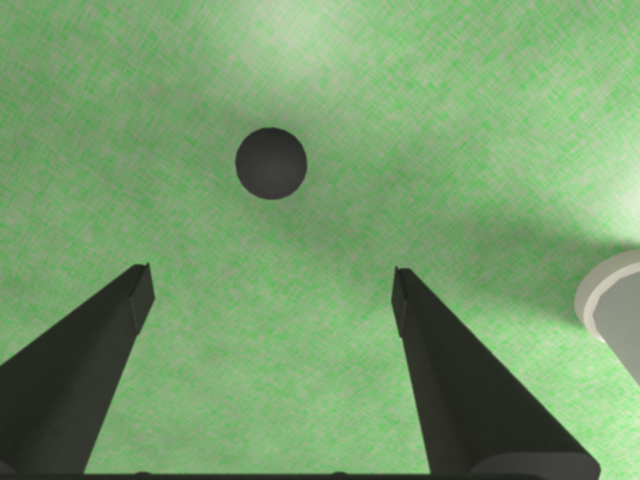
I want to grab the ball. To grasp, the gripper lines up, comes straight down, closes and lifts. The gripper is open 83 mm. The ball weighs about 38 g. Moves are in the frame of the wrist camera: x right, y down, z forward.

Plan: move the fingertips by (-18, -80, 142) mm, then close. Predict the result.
It slips out as the fingers close.
